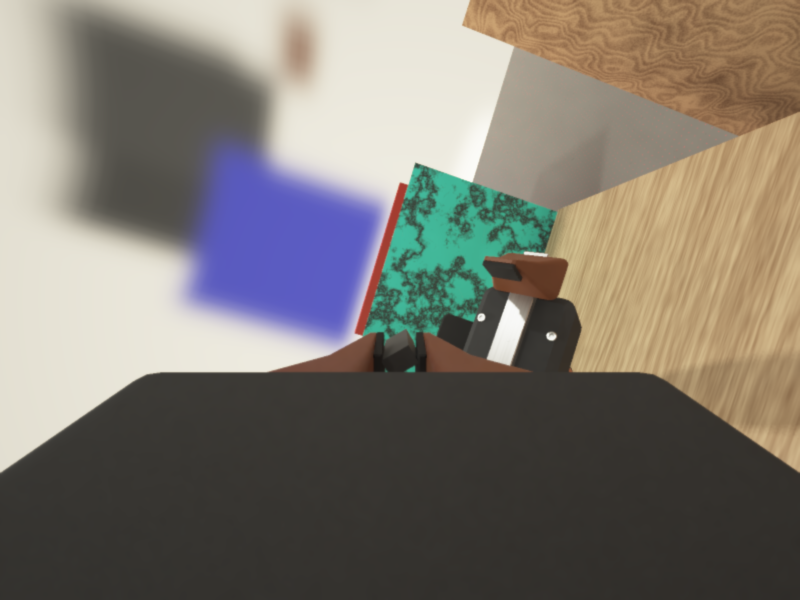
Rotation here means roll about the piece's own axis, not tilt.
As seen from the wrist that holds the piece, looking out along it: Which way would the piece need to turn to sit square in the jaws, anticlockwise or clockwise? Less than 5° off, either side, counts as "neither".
Clockwise
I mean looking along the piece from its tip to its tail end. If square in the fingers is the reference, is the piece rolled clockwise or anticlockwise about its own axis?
Clockwise
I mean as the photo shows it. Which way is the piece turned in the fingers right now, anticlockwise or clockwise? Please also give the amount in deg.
30.1° anticlockwise
